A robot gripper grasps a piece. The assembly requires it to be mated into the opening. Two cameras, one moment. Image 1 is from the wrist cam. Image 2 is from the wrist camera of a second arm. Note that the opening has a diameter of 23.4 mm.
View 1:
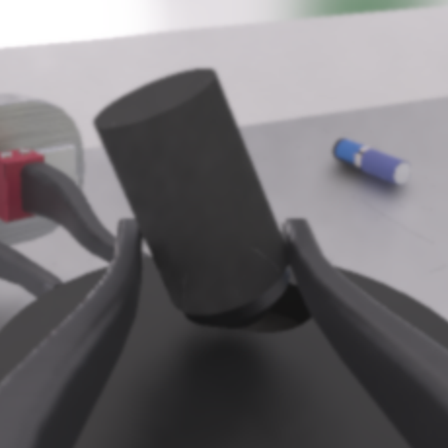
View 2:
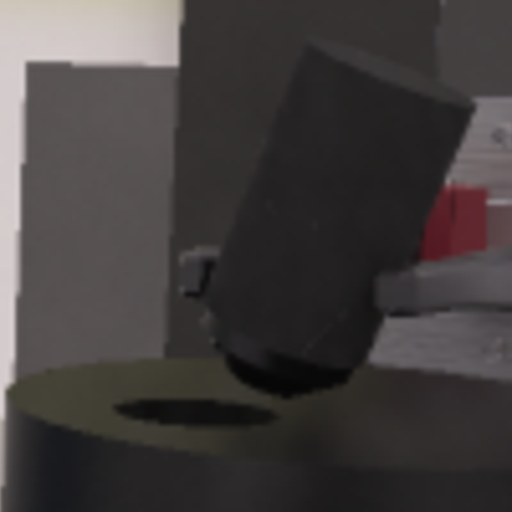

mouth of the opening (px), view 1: (259, 302)
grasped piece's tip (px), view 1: (245, 311)
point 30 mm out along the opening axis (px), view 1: (261, 169)
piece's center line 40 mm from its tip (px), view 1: (170, 134)
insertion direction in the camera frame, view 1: [0.01, 0.98, 0.19]
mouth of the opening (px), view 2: (195, 412)
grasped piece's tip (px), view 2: (262, 380)
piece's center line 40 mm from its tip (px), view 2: (368, 125)
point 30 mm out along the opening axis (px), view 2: (206, 200)
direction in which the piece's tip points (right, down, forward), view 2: [-0.34, 0.89, 0.29]
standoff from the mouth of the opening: 4.1 mm
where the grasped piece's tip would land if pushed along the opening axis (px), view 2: (261, 408)
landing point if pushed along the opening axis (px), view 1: (245, 330)
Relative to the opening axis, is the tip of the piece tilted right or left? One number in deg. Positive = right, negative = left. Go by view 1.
21
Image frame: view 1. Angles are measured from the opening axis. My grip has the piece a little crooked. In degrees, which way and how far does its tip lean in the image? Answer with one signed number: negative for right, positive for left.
-21°
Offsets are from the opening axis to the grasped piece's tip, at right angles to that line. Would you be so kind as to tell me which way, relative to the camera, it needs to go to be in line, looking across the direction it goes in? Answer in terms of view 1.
Away from the camera
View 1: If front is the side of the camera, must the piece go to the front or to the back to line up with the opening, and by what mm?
To the back, 11.2 mm.
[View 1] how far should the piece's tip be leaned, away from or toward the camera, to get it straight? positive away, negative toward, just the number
-3°
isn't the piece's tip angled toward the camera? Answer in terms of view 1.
no
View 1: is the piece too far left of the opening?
yes
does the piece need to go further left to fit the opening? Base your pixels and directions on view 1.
no
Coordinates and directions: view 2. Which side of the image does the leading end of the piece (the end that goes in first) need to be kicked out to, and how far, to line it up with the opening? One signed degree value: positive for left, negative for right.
-18°
